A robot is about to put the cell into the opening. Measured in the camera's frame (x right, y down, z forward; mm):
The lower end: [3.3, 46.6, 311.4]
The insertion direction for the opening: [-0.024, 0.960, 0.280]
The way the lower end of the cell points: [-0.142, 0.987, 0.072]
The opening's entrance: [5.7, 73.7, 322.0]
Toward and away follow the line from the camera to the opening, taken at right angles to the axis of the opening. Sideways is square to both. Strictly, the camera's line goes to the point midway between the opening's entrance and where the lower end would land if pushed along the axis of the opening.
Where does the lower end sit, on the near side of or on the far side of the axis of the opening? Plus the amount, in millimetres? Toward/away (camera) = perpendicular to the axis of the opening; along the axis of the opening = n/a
2.6 mm to the near side

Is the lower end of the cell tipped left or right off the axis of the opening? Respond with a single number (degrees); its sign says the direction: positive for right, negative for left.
-6

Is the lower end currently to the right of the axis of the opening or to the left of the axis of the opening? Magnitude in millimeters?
3.0 mm left

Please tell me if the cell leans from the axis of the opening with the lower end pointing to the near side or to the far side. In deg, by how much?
12 deg to the near side
